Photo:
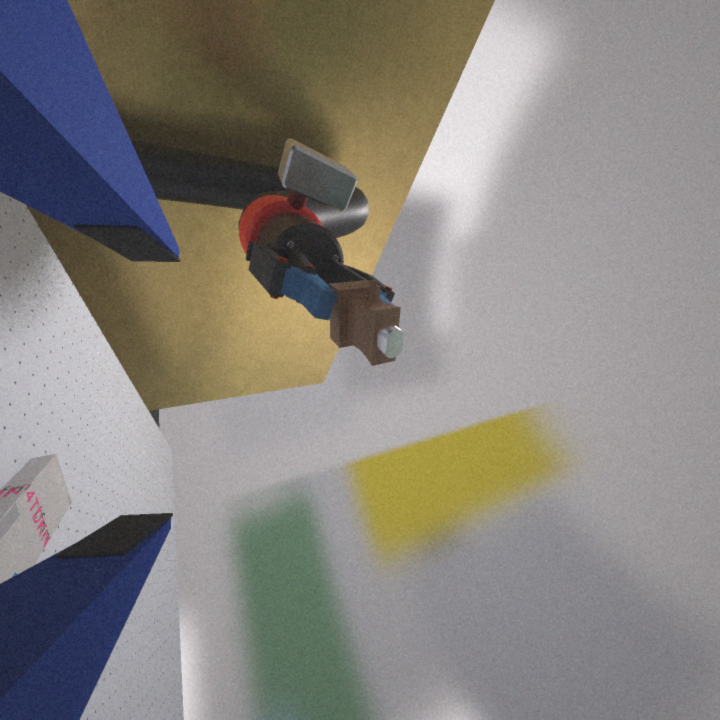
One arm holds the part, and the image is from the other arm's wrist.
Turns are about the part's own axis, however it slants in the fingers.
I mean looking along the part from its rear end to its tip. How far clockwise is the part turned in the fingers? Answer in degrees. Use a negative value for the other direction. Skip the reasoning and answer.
+18

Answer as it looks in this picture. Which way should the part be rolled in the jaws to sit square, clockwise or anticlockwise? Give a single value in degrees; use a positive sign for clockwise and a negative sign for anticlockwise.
+18
